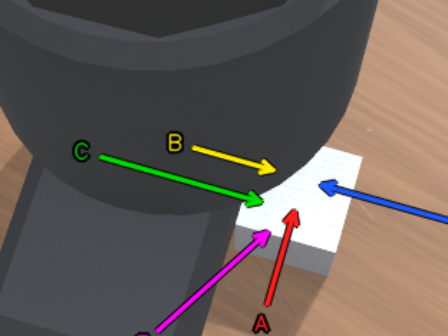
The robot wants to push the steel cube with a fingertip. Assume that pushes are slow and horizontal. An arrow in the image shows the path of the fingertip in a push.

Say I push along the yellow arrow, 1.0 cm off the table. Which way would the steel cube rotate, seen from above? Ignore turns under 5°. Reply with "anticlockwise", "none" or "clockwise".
clockwise

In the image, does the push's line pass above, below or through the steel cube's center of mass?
Above it

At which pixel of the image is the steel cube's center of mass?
(296, 204)

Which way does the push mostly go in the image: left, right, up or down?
right

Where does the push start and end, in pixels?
From (194, 147) to (273, 170)
